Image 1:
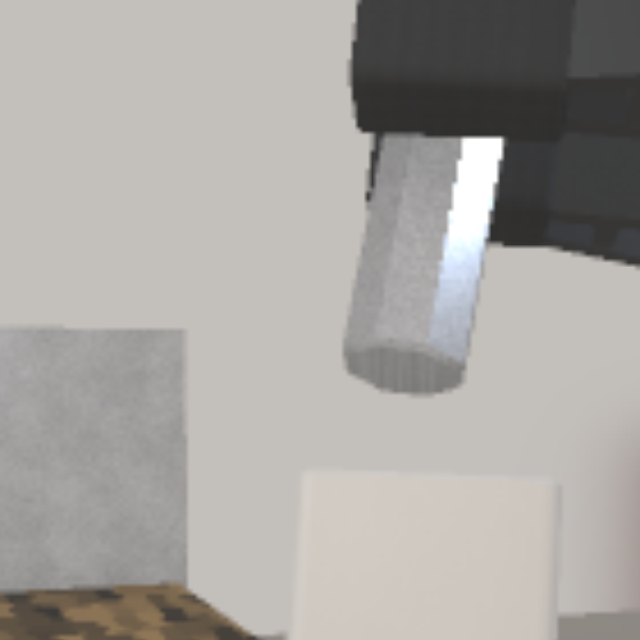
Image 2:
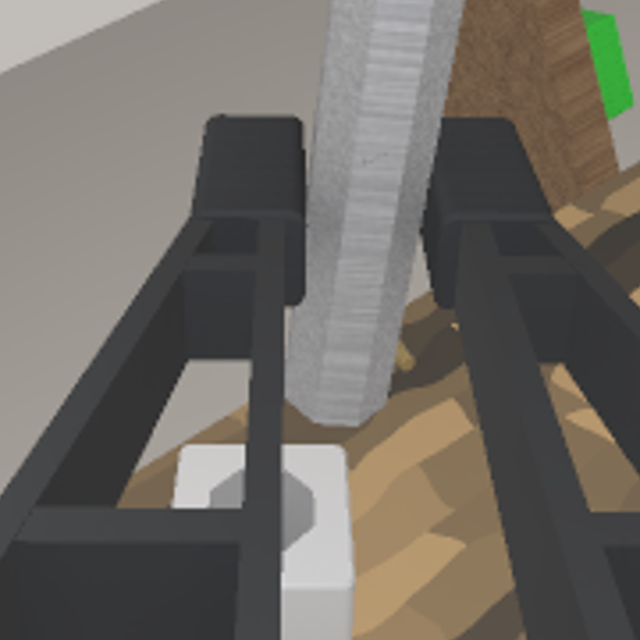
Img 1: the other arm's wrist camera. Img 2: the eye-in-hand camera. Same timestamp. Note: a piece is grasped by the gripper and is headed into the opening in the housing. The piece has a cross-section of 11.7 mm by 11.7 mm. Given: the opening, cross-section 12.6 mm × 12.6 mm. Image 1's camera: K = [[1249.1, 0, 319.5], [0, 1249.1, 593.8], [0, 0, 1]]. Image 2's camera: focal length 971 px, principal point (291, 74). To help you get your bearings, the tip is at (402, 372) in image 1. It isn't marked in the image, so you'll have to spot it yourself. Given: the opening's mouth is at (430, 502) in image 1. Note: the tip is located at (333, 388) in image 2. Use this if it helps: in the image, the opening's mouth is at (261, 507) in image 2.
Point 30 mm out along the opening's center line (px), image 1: (448, 184)
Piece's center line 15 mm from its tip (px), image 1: (427, 233)
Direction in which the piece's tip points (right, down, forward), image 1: [-0.18, 0.96, -0.22]
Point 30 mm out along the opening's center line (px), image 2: (261, 298)
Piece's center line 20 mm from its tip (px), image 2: (354, 254)
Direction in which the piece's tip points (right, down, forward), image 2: [-0.09, 0.87, 0.48]
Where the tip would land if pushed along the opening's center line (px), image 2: (330, 484)
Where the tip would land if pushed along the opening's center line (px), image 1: (393, 521)
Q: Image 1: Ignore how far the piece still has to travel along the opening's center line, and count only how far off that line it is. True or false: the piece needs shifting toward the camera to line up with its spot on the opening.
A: True
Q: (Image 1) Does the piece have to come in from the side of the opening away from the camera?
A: Yes
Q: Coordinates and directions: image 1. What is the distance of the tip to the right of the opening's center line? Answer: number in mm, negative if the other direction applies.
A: -3.3
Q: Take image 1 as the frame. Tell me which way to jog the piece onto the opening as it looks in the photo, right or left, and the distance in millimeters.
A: Right, 3.3 millimeters
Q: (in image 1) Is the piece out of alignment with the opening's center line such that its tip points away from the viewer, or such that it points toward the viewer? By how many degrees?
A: 4° toward
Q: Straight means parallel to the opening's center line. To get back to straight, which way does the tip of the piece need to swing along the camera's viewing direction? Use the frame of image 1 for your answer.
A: Away from the camera
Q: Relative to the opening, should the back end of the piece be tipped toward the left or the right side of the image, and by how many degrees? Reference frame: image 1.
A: Toward the left side, 6 degrees
